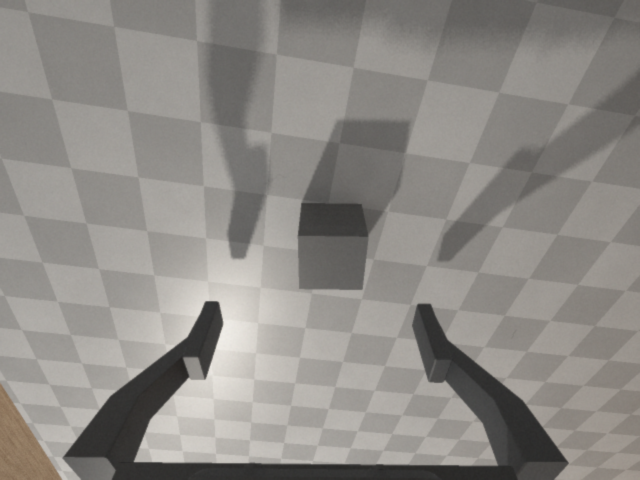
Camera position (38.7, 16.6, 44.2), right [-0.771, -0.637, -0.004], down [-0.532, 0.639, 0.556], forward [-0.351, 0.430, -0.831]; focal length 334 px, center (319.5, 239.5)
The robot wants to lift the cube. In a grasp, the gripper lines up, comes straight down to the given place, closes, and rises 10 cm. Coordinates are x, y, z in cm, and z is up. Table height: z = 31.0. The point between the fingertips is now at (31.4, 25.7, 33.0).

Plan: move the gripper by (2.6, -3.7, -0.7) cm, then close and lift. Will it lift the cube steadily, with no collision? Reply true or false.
true
